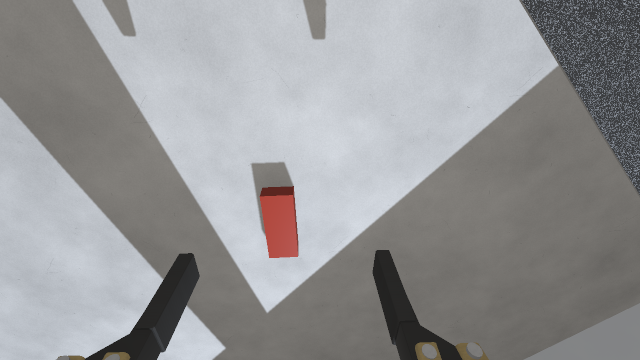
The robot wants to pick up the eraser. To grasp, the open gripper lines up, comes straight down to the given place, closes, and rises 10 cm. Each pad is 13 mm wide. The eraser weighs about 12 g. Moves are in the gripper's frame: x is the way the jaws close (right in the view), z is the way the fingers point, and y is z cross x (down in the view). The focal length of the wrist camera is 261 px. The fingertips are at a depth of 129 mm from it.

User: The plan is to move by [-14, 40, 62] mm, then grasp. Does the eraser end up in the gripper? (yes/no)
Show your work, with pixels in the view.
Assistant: Open fingertips: [220, 242] and [333, 240]
Their height above the table: 4 mm
Way in: clear.
The fingers overlap it by 9 mm from their tips.
Width at the pads: 22 mm
Once gripped, the pads press on it head-on.
Weight: about 12 g
Center of mass: [281, 223], 19 mm horizontally from the middle of where it's gripped
The pads can hold that.
Answer: yes

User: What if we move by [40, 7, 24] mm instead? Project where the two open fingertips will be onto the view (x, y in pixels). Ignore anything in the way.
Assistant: [284, 242] and [429, 240]
